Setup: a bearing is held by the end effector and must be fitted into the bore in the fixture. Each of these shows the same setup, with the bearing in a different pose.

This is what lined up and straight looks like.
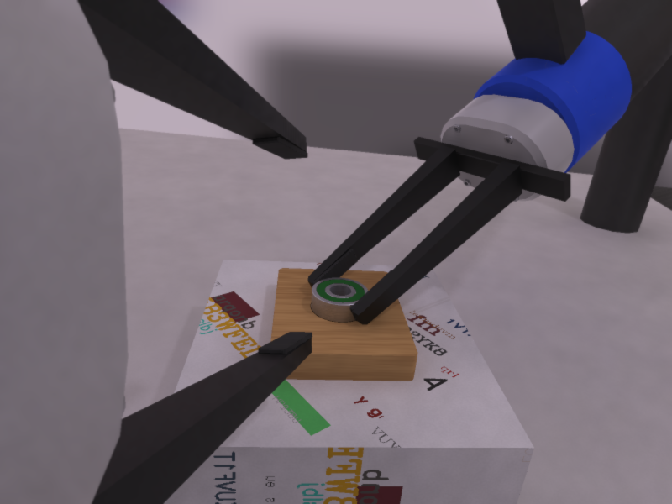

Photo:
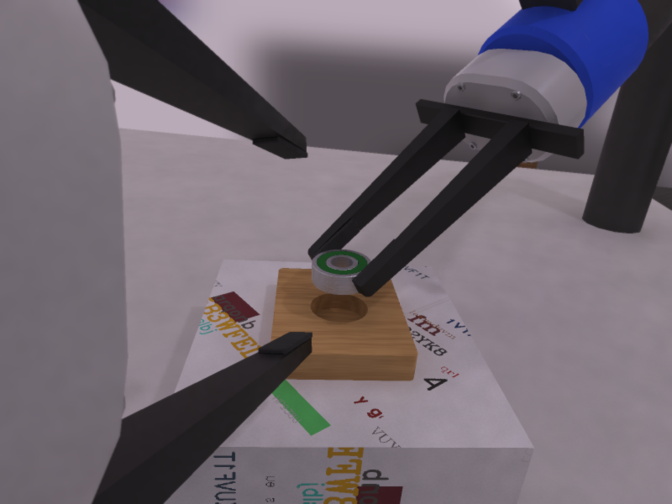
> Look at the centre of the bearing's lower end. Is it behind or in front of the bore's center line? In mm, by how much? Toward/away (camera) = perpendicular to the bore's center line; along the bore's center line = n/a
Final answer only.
3.9 mm in front
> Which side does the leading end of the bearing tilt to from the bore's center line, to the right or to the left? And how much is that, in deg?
2° right
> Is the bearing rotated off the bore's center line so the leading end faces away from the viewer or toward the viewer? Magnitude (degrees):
3° away
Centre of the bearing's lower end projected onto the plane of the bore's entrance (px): (338, 310)

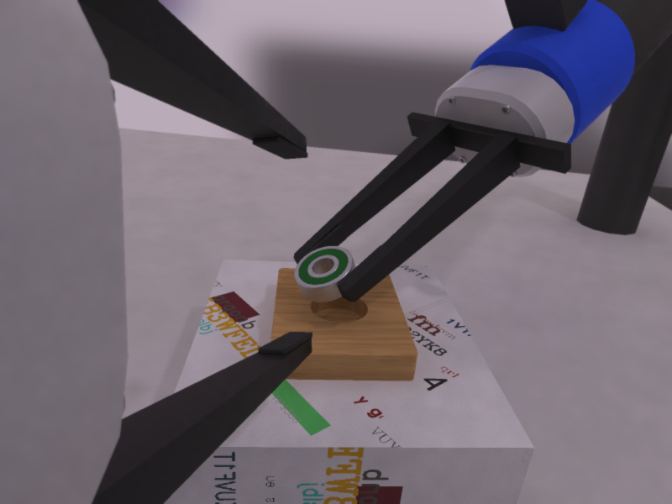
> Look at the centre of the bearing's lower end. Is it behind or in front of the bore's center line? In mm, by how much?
6.5 mm in front
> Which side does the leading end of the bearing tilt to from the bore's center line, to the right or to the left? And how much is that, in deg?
20° right
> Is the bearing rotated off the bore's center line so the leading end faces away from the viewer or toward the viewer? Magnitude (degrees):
17° away
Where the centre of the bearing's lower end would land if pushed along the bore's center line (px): (326, 312)

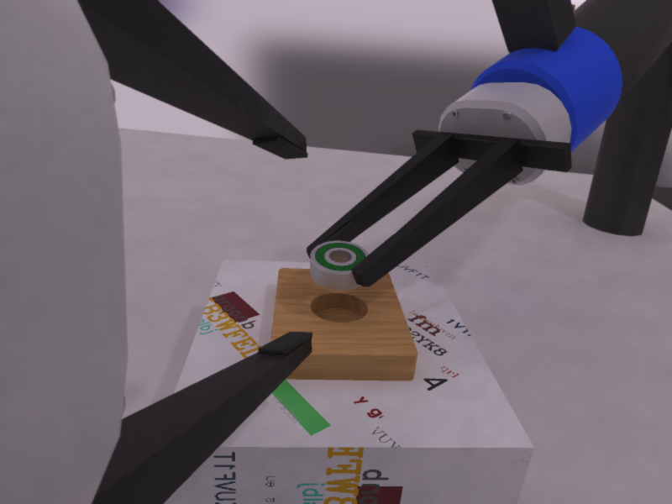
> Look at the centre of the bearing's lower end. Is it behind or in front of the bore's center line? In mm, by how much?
1.6 mm in front
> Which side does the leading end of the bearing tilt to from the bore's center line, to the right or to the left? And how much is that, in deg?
0°
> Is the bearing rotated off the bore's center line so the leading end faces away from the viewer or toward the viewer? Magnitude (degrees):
9° away
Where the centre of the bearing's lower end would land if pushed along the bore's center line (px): (336, 308)

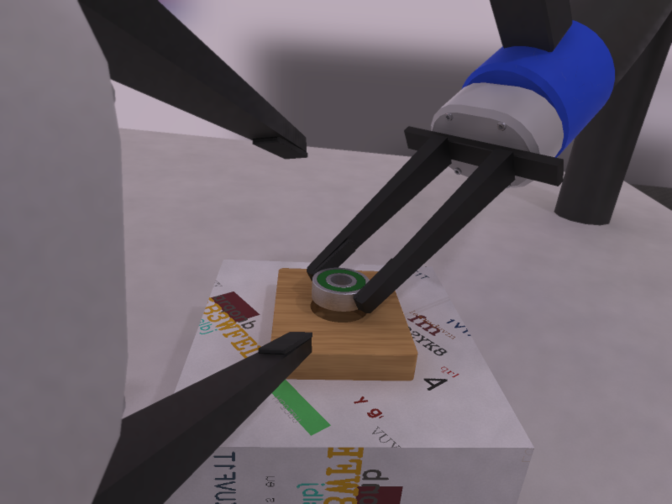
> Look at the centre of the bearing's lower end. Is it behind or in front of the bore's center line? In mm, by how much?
0.0 mm
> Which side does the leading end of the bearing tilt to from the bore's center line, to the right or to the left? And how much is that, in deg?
0°
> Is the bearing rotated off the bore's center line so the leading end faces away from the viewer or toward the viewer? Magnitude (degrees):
0°
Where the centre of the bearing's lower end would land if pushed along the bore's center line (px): (339, 306)

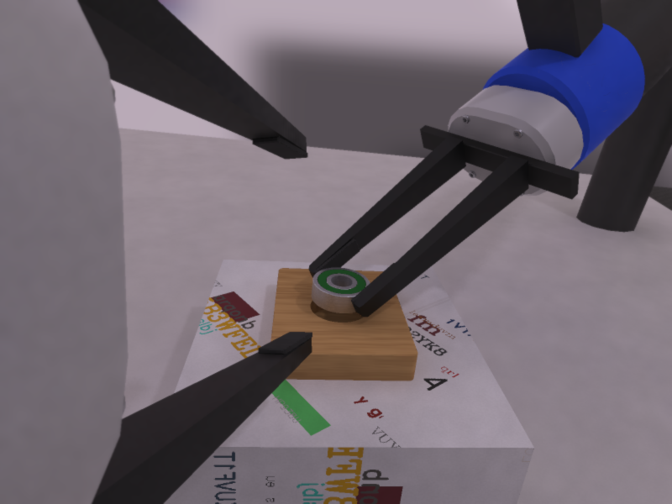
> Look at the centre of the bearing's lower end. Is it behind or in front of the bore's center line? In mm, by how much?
0.2 mm behind
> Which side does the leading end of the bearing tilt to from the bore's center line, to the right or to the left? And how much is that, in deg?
2° left
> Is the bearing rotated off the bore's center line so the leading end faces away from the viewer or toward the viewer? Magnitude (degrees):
2° away
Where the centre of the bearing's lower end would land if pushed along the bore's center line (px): (338, 306)

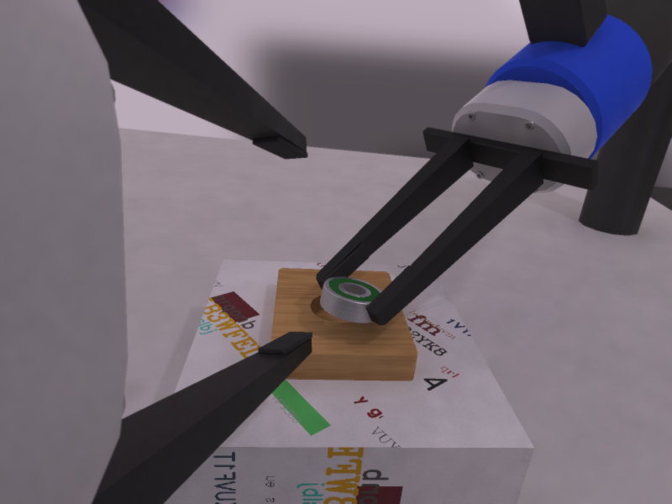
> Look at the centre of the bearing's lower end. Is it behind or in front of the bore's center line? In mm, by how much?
18.2 mm in front
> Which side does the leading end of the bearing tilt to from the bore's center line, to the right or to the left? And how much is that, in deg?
8° left
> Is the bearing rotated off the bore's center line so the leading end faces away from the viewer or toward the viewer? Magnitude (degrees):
6° toward
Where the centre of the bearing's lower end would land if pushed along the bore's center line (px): (348, 327)

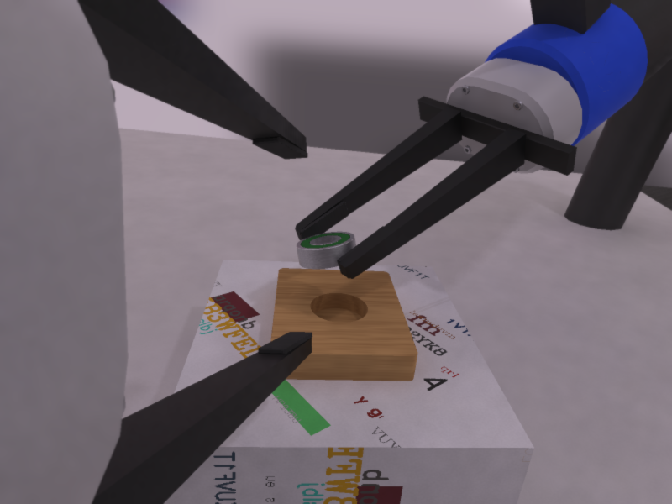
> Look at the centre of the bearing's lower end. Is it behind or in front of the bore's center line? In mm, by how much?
0.8 mm behind
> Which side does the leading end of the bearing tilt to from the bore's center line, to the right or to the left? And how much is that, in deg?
13° right
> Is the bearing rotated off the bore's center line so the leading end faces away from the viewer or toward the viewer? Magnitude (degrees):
6° toward
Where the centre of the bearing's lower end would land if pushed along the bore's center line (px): (325, 305)
